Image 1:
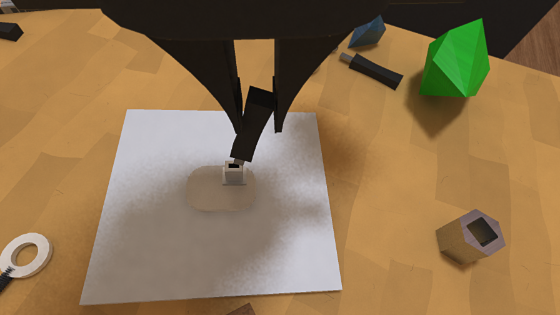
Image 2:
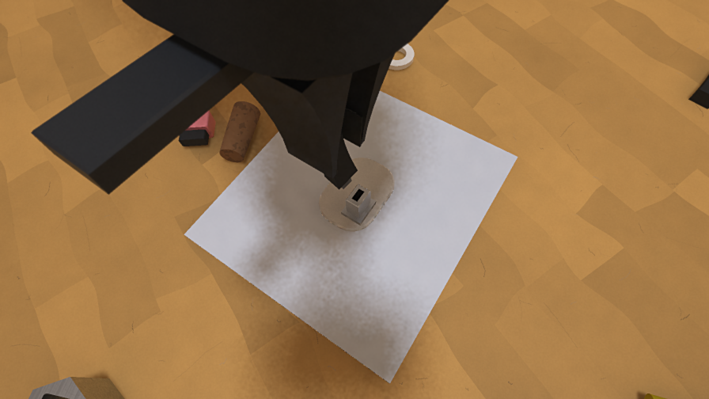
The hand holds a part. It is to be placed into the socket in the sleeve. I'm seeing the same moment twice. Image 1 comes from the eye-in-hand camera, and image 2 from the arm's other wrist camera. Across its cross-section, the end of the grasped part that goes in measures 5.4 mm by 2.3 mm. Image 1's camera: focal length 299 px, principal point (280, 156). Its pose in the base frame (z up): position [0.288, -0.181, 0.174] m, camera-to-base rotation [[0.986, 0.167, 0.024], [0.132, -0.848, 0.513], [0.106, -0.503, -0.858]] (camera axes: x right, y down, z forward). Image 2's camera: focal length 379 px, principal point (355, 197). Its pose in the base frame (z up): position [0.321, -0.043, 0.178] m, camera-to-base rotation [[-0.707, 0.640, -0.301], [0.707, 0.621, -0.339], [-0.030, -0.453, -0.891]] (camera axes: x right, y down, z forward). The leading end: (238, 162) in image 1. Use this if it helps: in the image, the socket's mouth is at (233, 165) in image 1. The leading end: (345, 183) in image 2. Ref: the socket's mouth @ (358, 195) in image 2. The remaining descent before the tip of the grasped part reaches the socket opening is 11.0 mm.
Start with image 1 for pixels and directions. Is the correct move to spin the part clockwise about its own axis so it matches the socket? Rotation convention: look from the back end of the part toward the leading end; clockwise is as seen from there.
no
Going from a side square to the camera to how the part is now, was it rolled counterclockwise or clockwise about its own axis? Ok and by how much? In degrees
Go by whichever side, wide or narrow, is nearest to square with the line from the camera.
Unclear from this view: somewhere between 1 degree clockwise and 27 degrees counterclockwise. I'd look again from closer, or from another side.
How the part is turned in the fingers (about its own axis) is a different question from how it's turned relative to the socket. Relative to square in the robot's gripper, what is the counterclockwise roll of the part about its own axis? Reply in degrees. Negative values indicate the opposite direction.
-11
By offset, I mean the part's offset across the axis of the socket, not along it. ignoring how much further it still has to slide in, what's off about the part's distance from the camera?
it's too close
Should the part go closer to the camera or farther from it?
Farther
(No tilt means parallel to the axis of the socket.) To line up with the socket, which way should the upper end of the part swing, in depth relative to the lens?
Away from the lens
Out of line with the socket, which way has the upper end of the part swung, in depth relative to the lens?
Toward the lens
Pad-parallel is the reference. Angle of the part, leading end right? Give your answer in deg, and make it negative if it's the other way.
-15
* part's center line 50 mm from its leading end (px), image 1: (259, 104)
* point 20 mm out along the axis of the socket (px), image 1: (232, 147)
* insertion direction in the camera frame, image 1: [-0.11, 0.50, 0.86]
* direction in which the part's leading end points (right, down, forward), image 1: [-0.28, 0.48, 0.83]
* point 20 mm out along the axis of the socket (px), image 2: (356, 172)
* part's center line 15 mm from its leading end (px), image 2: (339, 170)
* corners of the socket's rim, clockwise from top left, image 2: (358, 188), (364, 191), (357, 201), (351, 198)
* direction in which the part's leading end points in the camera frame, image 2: [0.14, 0.32, 0.94]
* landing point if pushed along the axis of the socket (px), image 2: (347, 195)
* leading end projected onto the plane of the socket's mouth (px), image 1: (238, 172)
